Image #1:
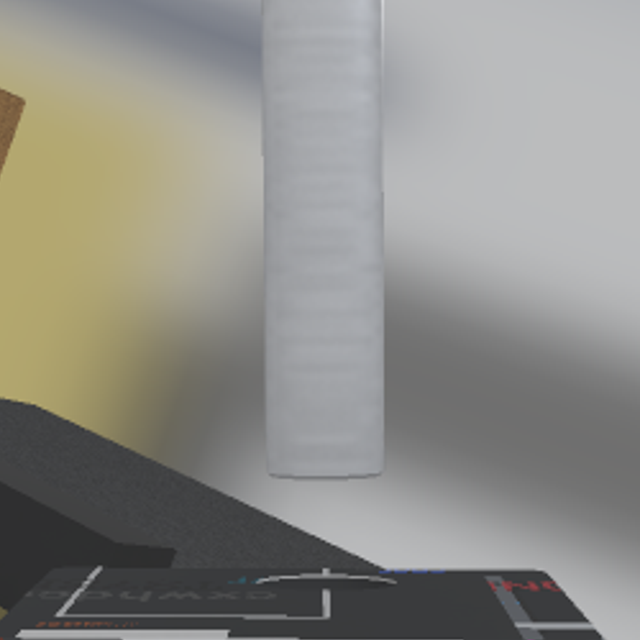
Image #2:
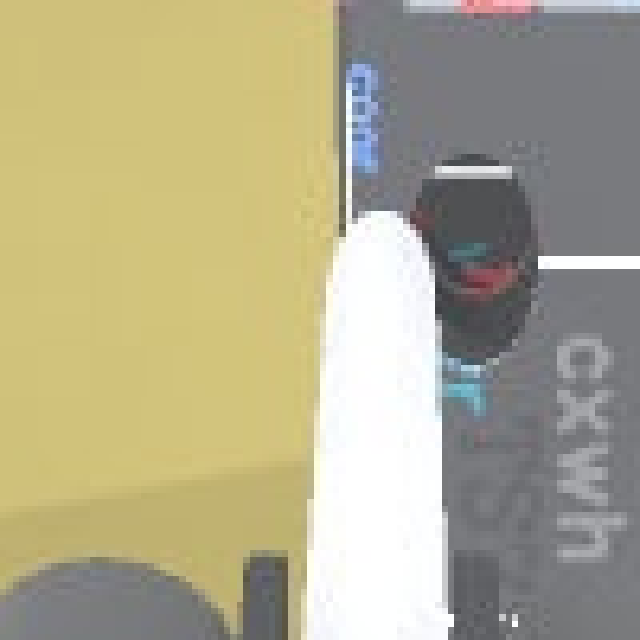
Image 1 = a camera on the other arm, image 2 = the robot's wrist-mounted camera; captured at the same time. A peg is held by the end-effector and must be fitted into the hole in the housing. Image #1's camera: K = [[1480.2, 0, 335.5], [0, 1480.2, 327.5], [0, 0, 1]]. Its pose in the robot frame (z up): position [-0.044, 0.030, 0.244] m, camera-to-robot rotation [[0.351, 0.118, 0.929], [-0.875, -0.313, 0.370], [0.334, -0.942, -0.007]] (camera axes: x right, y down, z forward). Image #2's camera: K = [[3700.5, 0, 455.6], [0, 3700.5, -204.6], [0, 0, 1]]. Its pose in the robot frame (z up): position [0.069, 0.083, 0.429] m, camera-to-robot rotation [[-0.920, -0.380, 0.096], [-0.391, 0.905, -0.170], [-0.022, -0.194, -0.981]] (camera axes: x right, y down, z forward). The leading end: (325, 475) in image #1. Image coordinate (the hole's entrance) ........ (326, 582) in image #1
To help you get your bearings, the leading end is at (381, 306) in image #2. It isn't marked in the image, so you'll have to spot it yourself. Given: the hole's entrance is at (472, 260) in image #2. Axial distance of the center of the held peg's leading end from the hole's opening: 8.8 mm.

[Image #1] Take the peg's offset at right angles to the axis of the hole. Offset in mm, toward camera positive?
-5 mm
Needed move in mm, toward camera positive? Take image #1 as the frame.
5 mm
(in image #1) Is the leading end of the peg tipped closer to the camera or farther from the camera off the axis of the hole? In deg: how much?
2° farther
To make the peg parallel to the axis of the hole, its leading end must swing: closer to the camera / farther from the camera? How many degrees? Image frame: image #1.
2° closer
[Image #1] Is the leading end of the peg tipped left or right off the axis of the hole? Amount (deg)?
1° right
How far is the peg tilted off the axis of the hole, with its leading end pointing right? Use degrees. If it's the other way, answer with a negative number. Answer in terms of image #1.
1
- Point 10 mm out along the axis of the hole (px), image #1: (327, 468)
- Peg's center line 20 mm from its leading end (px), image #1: (323, 254)
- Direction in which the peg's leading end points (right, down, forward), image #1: [0.01, 1.00, 0.05]
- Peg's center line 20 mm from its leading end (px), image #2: (378, 427)
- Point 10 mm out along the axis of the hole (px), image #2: (468, 310)
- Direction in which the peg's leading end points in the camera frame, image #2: [-0.01, -0.15, 0.99]
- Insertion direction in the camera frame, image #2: [0.02, -0.14, 0.99]
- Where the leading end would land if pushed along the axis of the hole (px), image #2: (388, 262)
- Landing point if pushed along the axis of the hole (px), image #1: (324, 572)
